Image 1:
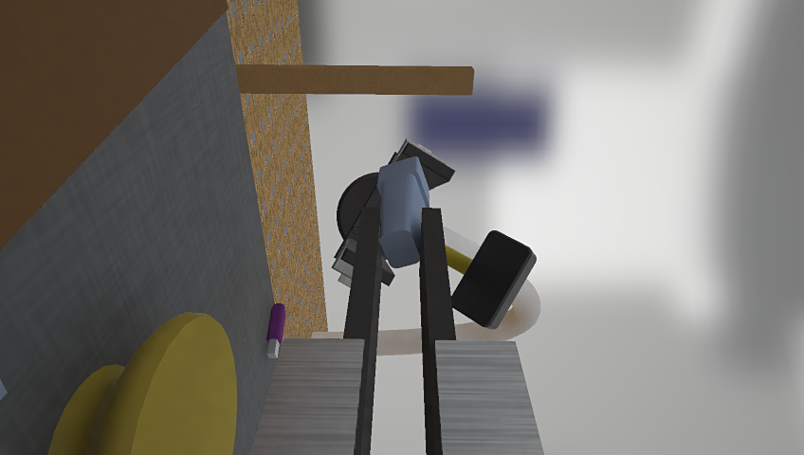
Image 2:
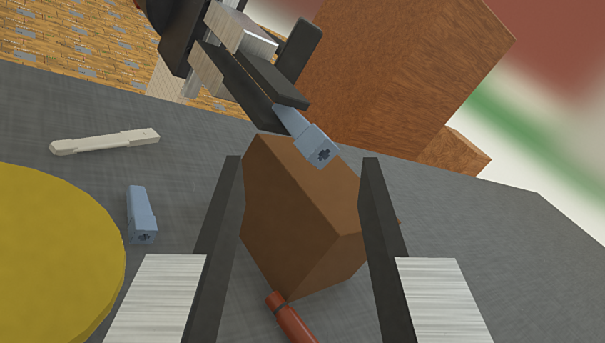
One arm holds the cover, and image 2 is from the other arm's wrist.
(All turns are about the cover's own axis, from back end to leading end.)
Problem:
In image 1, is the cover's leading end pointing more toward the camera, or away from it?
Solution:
Away
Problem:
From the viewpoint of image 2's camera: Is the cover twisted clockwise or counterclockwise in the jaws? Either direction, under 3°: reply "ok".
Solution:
Clockwise
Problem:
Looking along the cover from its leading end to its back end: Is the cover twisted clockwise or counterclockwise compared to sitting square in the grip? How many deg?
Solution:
Clockwise, 20°
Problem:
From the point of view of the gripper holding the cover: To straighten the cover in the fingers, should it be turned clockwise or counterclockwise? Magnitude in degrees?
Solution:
Clockwise, 20°
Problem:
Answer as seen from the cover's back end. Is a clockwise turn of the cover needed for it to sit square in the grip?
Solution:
Yes
